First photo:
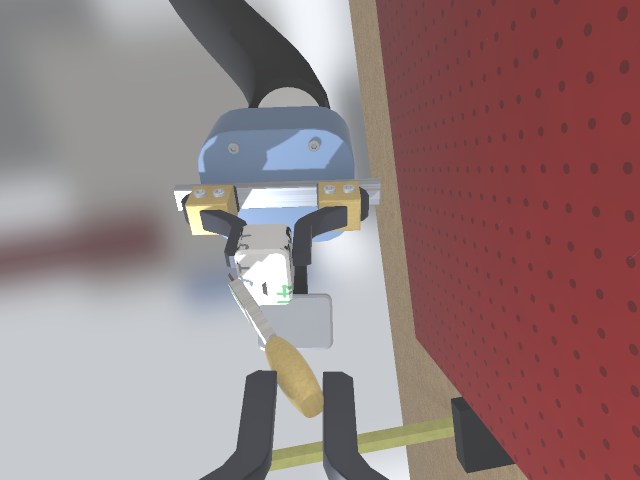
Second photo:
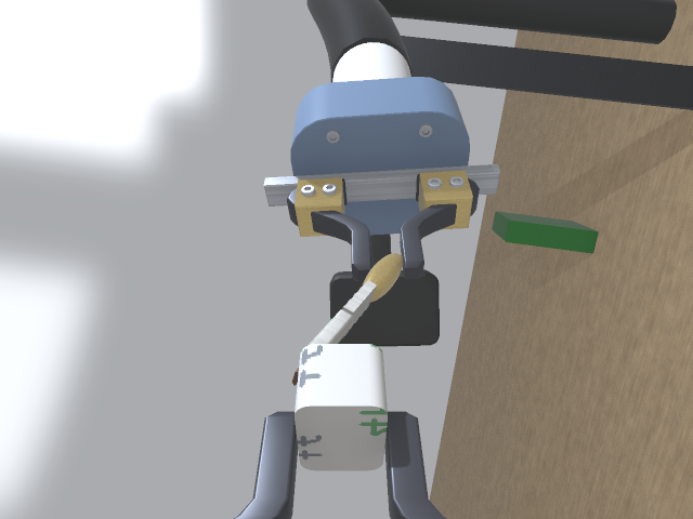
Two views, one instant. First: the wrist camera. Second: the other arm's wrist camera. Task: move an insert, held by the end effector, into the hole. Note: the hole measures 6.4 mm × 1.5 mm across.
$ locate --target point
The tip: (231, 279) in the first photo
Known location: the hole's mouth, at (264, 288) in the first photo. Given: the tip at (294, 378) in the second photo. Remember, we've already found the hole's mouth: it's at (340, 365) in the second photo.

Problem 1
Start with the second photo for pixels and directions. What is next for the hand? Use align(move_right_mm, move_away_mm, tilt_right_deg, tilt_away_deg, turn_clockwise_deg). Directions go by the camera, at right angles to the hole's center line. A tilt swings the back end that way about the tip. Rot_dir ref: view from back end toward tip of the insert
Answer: align(10.2, -6.0, -27, -10, 14)
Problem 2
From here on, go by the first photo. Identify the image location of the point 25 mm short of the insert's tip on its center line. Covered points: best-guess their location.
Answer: (254, 314)
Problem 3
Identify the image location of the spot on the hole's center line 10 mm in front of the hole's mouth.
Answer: (261, 309)
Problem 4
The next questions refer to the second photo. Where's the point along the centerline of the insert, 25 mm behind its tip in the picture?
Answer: (343, 322)
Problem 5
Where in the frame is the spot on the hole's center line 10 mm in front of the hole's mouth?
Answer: (341, 332)
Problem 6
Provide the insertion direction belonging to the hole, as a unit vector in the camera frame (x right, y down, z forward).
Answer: [0.00, 0.63, -0.77]
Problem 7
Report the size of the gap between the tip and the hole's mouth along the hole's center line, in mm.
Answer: 0.5
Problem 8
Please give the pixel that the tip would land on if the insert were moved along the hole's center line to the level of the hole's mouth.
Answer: (294, 380)
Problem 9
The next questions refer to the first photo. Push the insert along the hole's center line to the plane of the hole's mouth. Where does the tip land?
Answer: (231, 277)
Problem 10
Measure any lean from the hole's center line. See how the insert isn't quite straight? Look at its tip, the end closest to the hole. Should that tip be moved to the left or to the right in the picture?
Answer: Right
